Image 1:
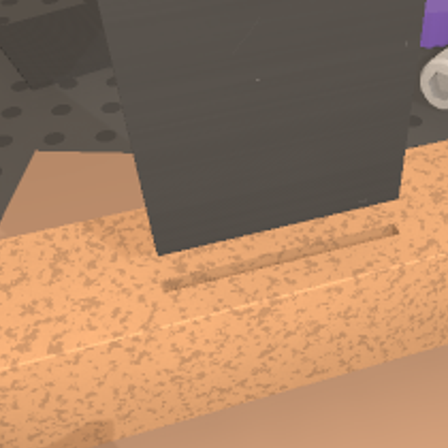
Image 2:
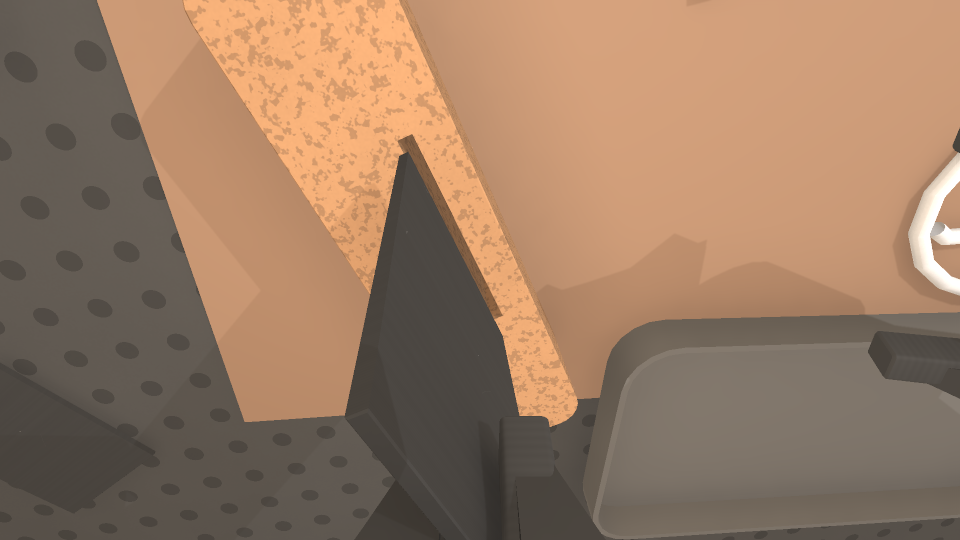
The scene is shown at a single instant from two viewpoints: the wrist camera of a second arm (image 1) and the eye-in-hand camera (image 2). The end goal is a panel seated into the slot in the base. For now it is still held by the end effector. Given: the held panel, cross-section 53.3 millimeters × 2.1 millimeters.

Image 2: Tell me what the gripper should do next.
It's lined up and straight, so push it straight in.
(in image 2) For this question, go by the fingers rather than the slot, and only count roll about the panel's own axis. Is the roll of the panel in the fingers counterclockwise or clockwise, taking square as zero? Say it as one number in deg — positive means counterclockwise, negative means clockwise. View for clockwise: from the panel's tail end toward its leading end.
23.1
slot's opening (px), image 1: (283, 256)
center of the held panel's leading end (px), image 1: (281, 224)
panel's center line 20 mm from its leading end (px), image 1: (278, 141)
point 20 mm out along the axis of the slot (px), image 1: (281, 182)
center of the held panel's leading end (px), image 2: (456, 255)
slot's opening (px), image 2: (455, 237)
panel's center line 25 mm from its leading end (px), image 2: (462, 316)
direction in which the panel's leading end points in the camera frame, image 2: [-0.09, -0.49, 0.87]
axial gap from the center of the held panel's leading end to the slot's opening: 9 mm
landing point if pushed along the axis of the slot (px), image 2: (455, 238)
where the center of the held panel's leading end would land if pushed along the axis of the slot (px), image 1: (282, 256)
